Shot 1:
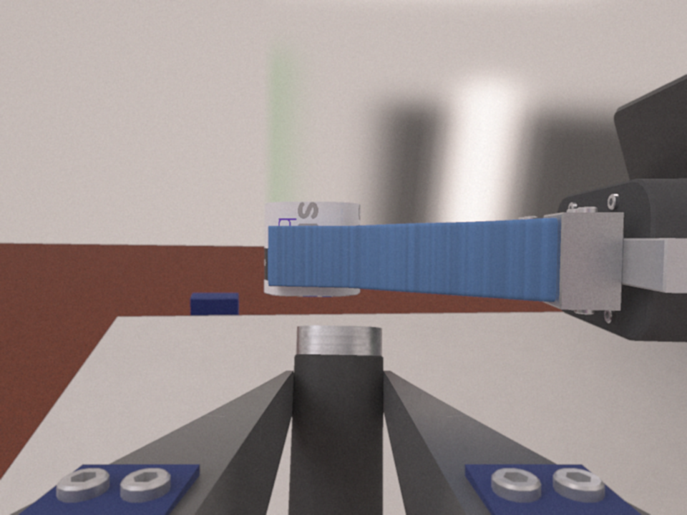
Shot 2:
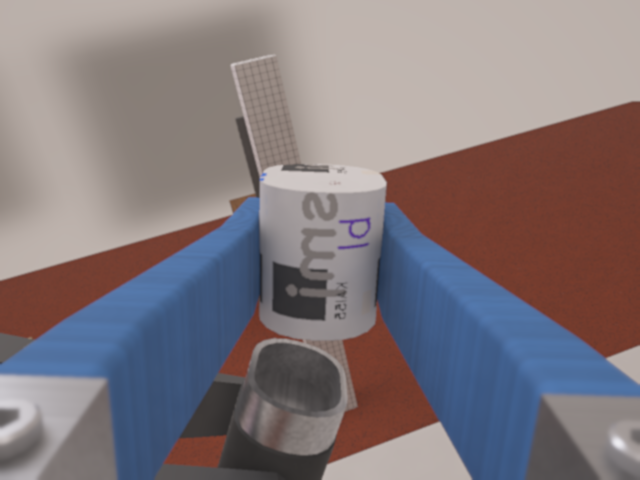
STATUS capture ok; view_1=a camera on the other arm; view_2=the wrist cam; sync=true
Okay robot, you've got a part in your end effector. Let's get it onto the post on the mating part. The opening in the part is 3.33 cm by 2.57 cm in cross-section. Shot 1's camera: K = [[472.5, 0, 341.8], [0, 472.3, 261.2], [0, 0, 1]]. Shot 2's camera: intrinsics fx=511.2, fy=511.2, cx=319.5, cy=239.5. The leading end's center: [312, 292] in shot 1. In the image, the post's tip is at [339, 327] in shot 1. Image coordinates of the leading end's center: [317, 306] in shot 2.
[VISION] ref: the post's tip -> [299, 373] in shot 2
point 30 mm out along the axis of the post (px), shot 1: [341, 249]
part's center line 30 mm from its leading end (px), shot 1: [312, 212]
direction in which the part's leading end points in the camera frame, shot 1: [-0.01, 1.00, 0.05]
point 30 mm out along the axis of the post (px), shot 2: [336, 259]
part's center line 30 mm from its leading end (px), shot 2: [322, 189]
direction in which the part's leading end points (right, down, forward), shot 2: [-0.04, 0.95, 0.30]
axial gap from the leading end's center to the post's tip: 13.4 mm
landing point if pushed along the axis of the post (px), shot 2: [302, 352]
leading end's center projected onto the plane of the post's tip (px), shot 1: [311, 327]
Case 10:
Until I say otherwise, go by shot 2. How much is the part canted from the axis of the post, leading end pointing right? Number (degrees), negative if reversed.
+14.2
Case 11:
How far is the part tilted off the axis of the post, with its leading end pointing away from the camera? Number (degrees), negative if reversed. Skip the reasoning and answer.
+2.4
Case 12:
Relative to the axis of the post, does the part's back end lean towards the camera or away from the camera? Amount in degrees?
towards, 2.4 degrees
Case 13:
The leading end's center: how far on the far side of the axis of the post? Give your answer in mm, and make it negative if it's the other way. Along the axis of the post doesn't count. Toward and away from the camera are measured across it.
+10.6
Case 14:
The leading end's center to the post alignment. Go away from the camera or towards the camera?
towards
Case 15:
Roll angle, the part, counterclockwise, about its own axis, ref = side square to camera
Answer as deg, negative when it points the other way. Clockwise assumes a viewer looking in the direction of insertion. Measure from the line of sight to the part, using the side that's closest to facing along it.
+0.7
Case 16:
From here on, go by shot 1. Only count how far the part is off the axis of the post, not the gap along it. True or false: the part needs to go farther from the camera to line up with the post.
False
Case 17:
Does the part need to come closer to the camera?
Yes.
